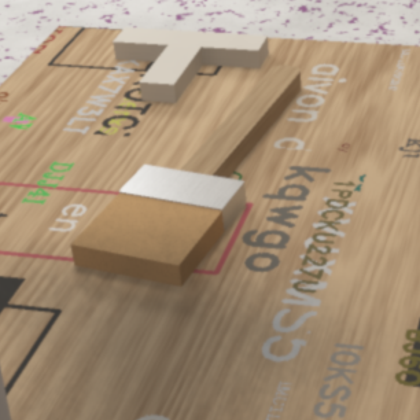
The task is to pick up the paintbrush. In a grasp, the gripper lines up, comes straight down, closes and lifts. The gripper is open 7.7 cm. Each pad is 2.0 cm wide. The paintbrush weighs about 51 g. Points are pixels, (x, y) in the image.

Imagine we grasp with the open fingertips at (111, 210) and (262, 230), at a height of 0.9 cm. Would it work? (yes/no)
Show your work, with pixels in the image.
Way in: a finger hits the paintbrush at (119, 191).
Answer: no
